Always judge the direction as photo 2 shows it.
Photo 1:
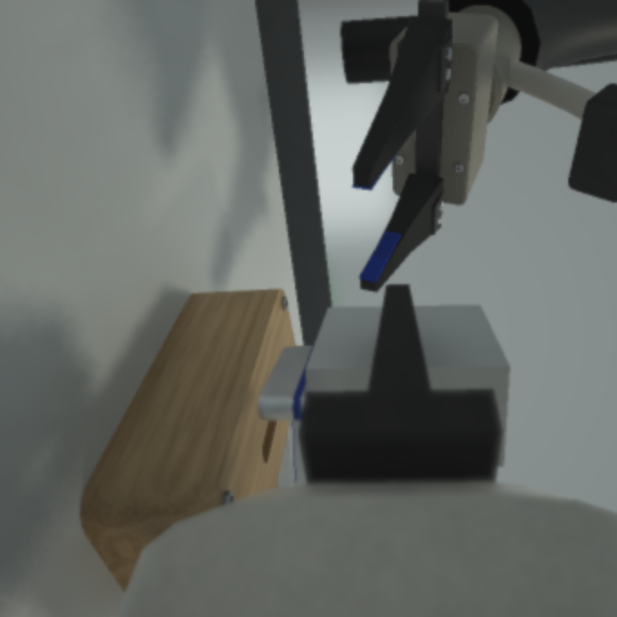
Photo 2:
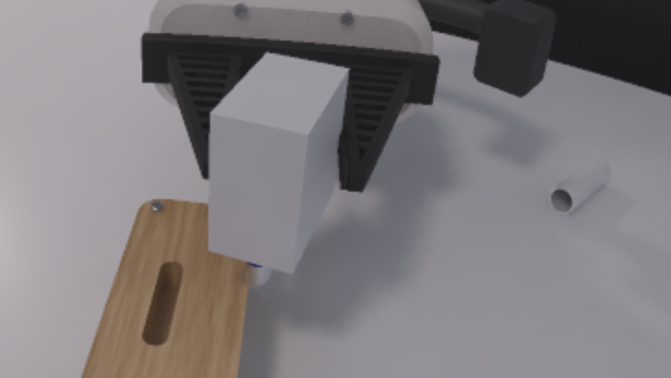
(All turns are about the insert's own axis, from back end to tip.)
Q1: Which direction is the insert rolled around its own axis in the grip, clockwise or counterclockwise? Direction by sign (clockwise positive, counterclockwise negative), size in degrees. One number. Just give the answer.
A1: 16
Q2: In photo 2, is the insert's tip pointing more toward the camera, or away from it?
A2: away
